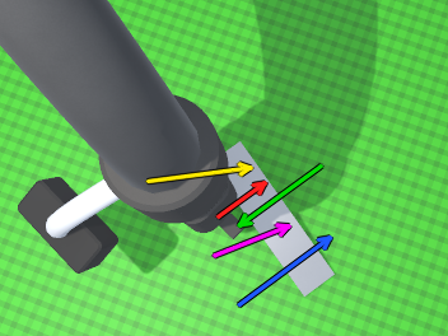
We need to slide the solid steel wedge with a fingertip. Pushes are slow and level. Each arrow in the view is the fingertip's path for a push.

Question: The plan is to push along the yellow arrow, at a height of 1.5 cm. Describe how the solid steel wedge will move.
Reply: It slides, and turns clockwise by about 30° (seen from above).
